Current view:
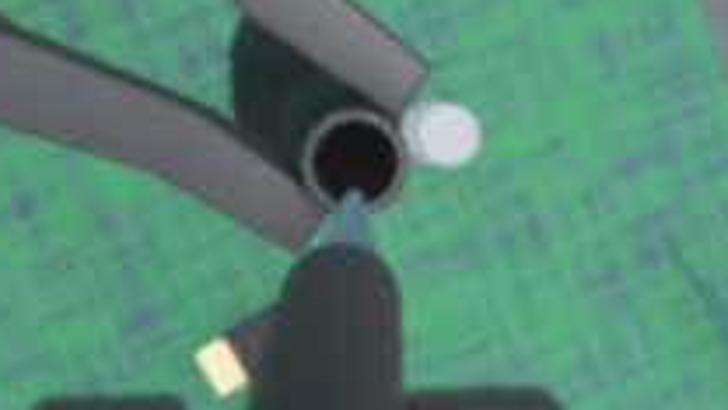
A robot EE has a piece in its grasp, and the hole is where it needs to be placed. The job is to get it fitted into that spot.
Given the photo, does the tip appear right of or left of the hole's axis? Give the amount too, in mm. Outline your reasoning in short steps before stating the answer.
Tip at (354,197), hole at (355,162)
Gap along the axis ≈ 9.3 mm
Pushed straight in, it lands at (347,184)
Its miss has a component of 7.2 px left
Scale that way ≈ 8.57 px/mm
Offset = 7.2 / 8.57 = 0.8 mm
Final answer: left, 0.8 mm
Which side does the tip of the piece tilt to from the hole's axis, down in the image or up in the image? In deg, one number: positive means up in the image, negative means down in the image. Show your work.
Tip at (354,197)
50 mm back along its center line: (340,303)
If it were straight, that would be at (404,299)
The difference has a component of 5.1 px down in the image
At about 12.09 px/mm, that's 5.1 / 12.09 = 0.4 mm
Its back end leans asin(0.4 / 50) = 0° that way
Final answer: 0
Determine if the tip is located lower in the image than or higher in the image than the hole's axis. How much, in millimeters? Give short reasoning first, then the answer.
Tip at (354,197), hole at (355,162)
Gap along the axis ≈ 9.3 mm
Pushed straight in, it lands at (347,184)
Its miss has a component of 22.0 px down in the image
Scale that way ≈ 8.5 px/mm
Offset = 22.0 / 8.5 = 2.6 mm
Final answer: lower, 2.6 mm
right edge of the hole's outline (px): (398,163)
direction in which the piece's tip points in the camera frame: [0.13, -0.31, 0.94]
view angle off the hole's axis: 9°
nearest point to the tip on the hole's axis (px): (362,174)
